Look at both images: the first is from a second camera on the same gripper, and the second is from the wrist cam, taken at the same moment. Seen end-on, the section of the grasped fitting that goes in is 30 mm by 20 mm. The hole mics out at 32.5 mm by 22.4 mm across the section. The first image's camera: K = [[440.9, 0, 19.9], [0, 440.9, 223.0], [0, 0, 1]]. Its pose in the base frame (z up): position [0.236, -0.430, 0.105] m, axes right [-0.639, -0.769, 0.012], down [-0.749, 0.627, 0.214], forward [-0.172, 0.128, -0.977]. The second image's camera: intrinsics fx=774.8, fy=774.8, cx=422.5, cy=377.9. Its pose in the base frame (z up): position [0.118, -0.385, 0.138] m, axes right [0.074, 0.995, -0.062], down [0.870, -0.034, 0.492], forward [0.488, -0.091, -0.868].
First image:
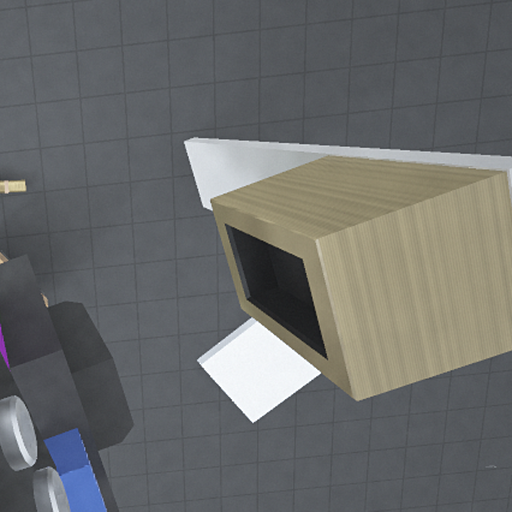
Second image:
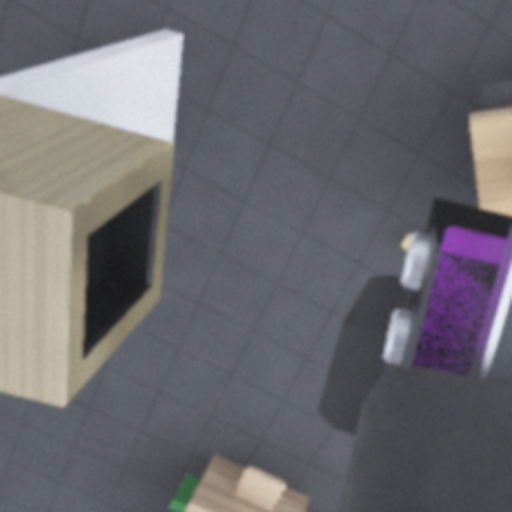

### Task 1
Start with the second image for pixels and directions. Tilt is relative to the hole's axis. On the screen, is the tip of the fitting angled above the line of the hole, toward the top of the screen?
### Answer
Yes
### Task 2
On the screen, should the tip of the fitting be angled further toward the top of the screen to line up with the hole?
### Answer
No
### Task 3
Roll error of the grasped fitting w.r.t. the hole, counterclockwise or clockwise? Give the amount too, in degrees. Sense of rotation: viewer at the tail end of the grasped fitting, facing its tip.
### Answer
Clockwise, 4°
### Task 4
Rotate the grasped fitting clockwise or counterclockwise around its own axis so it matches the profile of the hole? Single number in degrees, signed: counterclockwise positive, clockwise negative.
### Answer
4
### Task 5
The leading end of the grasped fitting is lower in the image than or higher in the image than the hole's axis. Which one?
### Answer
Lower
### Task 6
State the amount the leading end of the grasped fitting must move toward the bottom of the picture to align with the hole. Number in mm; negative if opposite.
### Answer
-3.3
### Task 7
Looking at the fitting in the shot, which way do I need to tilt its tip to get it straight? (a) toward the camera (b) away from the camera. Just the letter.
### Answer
a
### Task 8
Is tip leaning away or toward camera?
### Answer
away
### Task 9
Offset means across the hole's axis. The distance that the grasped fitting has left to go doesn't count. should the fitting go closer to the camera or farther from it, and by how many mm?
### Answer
farther from the camera, 6.7 mm
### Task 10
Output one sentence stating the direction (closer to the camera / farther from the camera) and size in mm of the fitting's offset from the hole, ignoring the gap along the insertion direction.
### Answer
The fitting is 6.7 mm closer to the camera.
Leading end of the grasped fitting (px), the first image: (105, 358)
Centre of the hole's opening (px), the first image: (269, 282)
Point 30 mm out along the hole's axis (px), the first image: (153, 323)
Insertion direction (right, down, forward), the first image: [0.93, -0.35, -0.07]
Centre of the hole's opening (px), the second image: (124, 264)
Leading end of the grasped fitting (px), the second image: (345, 340)
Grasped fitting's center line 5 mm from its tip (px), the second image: (370, 348)
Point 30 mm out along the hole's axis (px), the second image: (278, 305)
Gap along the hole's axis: 44.4 mm
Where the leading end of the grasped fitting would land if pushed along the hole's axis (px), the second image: (108, 278)
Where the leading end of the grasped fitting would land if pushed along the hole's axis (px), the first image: (287, 294)
